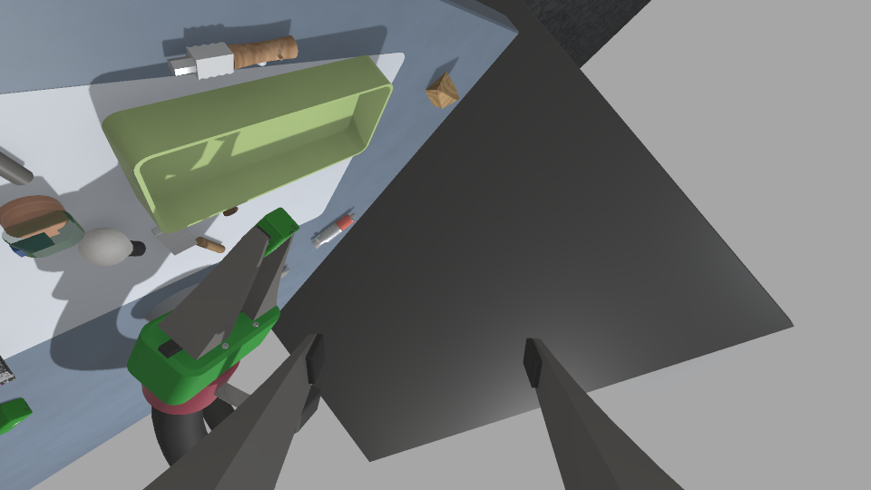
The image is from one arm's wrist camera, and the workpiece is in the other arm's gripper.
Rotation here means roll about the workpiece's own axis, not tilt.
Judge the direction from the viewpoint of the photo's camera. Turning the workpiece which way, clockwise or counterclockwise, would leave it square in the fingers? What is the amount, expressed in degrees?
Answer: Clockwise, 8°
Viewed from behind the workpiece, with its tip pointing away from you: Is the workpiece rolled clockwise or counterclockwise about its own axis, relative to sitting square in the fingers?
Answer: Clockwise
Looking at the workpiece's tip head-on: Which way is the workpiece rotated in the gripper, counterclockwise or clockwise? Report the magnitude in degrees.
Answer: Counterclockwise, 8°
